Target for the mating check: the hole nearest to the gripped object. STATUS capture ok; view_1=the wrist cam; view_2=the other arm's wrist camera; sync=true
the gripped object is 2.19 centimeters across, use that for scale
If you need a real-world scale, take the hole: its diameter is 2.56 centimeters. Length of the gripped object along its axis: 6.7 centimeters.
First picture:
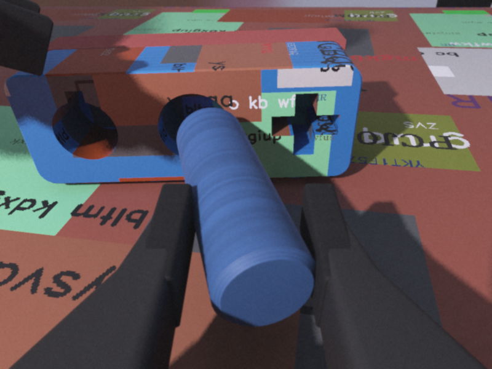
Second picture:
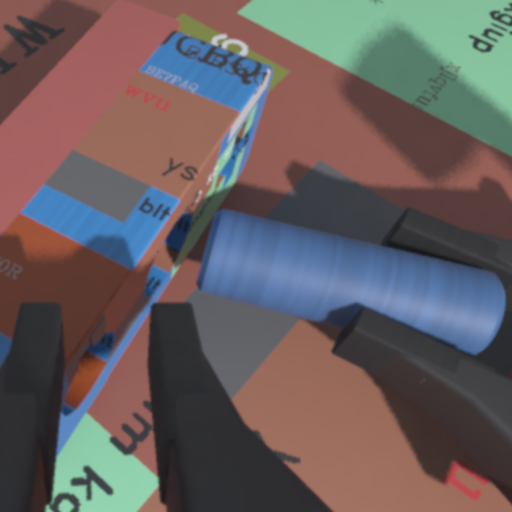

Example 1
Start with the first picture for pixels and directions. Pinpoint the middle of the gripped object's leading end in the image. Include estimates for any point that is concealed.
(209, 136)
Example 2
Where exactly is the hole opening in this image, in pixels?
(194, 128)
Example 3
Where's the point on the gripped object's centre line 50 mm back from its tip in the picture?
(246, 235)
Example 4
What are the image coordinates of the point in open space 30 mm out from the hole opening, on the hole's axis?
(182, 176)
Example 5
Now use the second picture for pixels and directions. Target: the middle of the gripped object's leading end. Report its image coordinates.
(205, 249)
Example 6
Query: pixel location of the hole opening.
(169, 254)
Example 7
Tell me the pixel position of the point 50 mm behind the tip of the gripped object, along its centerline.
(405, 298)
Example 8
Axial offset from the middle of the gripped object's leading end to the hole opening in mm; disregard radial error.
7.4 mm
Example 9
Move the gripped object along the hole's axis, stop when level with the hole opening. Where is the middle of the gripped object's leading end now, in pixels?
(180, 236)
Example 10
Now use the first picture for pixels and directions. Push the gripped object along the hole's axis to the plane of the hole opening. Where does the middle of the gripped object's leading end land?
(211, 126)
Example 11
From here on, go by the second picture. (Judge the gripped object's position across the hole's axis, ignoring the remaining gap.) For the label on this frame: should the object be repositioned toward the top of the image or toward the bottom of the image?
Bottom
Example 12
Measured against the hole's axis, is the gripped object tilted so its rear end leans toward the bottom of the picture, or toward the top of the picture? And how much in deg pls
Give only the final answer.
Up, 12°
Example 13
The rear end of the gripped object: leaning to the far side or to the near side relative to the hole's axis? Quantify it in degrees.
Far side, 8°
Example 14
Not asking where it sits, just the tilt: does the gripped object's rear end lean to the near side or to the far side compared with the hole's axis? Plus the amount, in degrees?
Far side, 8°
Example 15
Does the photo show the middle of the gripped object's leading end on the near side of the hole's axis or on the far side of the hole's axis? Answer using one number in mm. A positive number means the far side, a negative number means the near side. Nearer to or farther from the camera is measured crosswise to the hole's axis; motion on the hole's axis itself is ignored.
+2.5
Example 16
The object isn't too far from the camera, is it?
Yes, it is.
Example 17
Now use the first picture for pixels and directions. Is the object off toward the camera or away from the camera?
toward the camera
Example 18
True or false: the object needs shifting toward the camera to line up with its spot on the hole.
False
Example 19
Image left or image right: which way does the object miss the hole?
Image right
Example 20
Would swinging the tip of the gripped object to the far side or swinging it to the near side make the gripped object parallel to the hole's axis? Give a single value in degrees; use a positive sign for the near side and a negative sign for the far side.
+4
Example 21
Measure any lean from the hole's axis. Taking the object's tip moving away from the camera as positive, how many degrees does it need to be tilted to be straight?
-4°
